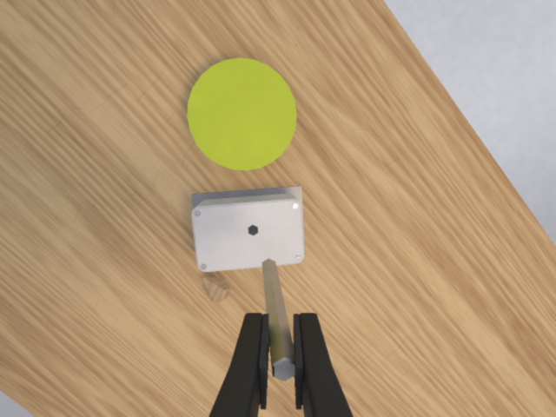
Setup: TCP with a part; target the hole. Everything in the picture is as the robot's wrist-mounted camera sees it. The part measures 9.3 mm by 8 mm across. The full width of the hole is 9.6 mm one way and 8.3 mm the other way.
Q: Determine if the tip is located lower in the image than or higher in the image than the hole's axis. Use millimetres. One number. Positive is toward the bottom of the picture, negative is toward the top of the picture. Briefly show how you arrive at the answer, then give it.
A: Tip at [268, 265], hole at [253, 230]
Gap along the axis ≈ 68.1 mm
Pushed straight in, it lands at [265, 235]
Its miss has a component of 5.0 px toward the bottom of the picture
Scale that way ≈ 1.19 px/mm
Offset = 5.0 / 1.19 = 4.2 mm
So: 4.2
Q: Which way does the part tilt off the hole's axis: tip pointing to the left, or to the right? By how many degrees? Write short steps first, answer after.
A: Tip at [268, 265]
50 mm back along its center line: [275, 311]
If it were straight, that would be at [273, 306]
The difference has a component of 2.5 px to the right
At about 2.3 px/mm, that's 2.5 / 2.3 = 1.1 mm
Its back end leans asin(1.1 / 50) = 1° that way, so its tip points to the left
So: 1 deg left
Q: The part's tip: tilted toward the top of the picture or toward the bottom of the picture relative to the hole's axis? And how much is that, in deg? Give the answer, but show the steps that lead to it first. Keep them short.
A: Tip at [268, 265]
50 mm back along its center line: [275, 311]
If it were straight, that would be at [273, 306]
The difference has a component of 5.4 px toward the bottom of the picture
At about 2.14 px/mm, that's 5.4 / 2.14 = 2.5 mm
Its back end leans asin(2.5 / 50) = 3° that way, so its tip points toward the top of the picture
So: 3 deg up
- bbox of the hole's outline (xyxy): [247, 224, 258, 235]
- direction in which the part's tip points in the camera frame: [-0.10, -0.21, 0.97]
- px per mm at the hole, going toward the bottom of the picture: 1.2
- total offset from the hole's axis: 10.9 mm
